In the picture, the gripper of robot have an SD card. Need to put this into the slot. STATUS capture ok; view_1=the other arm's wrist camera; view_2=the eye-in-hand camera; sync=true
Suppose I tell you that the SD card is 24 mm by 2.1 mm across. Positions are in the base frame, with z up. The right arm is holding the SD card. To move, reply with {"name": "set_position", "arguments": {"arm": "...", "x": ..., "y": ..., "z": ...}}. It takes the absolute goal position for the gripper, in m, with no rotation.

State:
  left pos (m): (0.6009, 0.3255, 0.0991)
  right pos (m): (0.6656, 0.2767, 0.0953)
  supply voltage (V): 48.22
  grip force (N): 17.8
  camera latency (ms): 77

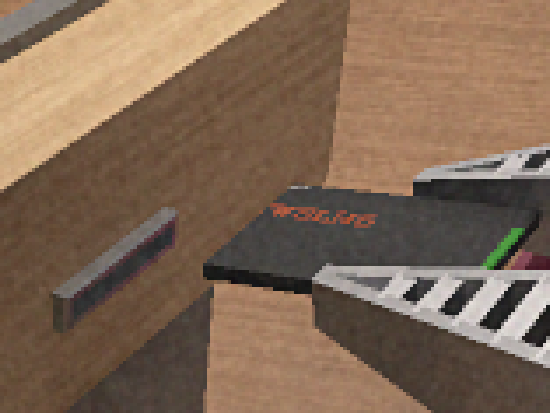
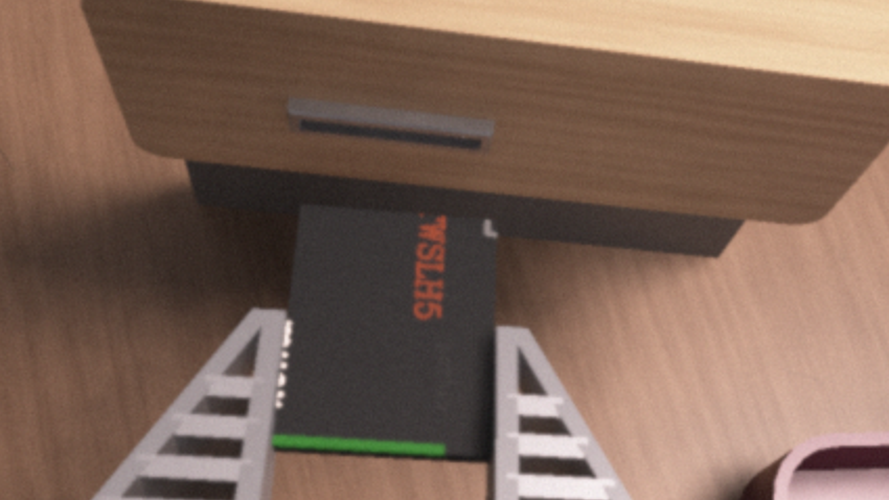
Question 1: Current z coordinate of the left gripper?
0.0991
